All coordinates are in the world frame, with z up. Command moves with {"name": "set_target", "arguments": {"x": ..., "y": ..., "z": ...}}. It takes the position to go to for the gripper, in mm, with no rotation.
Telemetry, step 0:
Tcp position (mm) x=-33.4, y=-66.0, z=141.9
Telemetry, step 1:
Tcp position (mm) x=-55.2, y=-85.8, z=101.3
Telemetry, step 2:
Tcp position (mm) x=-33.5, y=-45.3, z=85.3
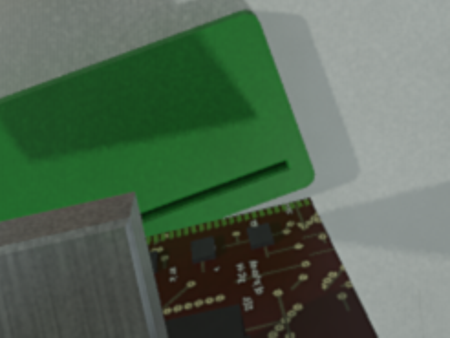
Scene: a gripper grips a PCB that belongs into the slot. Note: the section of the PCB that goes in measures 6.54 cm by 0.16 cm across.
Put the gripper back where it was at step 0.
{"name": "set_target", "arguments": {"x": -33.4, "y": -66.0, "z": 141.9}}
